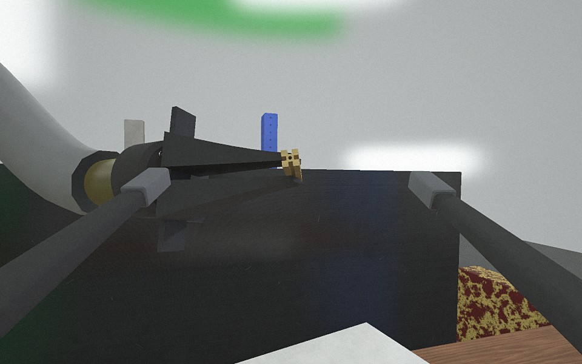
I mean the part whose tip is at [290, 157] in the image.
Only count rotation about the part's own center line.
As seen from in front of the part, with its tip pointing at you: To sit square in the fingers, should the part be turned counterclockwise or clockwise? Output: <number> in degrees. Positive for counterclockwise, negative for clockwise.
-7.0
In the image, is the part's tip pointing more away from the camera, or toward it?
toward
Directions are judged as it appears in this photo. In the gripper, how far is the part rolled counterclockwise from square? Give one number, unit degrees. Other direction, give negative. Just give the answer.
7.0
